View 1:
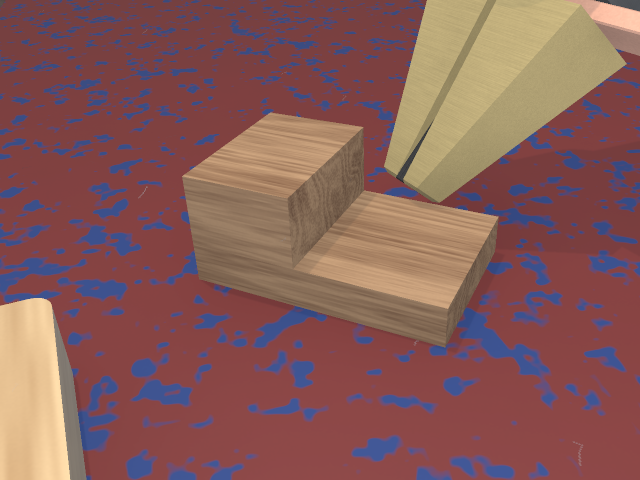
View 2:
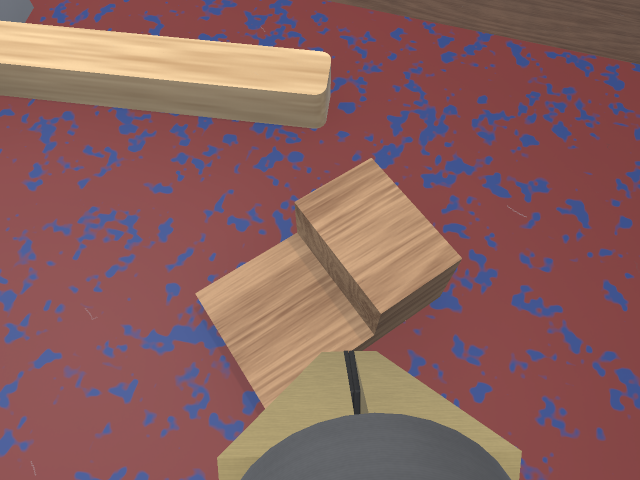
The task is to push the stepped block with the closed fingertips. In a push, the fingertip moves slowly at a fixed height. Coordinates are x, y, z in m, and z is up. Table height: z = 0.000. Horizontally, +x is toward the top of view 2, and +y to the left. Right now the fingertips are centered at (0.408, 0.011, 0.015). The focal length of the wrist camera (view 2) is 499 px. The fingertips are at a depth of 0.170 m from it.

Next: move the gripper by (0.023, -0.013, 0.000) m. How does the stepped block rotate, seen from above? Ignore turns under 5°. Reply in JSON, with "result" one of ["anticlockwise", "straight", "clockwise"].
{"result": "anticlockwise"}
